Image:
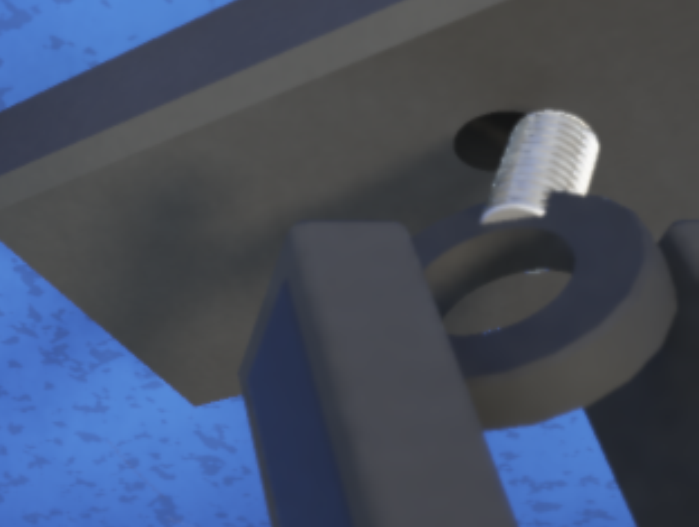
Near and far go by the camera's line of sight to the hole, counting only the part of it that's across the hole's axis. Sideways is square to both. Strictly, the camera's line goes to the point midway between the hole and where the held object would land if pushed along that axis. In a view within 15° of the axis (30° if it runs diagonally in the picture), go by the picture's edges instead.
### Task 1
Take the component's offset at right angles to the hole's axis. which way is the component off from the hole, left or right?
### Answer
right
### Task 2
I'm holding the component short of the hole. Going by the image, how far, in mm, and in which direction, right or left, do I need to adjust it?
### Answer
3.1 mm, left
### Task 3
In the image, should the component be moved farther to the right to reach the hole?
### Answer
No
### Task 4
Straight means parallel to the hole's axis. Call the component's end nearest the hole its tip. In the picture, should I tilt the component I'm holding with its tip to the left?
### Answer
Yes
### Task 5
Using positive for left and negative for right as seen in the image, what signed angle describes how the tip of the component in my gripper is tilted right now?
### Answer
-17°
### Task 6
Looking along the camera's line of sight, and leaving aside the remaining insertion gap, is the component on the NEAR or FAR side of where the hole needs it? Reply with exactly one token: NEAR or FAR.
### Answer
NEAR
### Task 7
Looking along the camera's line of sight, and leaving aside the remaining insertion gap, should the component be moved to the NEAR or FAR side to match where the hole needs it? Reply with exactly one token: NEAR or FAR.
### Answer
FAR
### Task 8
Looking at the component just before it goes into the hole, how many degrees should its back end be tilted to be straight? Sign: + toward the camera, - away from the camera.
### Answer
-16°
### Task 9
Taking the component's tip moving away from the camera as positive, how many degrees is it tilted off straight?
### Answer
16°
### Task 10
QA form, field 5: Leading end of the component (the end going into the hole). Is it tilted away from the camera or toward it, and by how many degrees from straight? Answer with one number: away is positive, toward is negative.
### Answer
16°
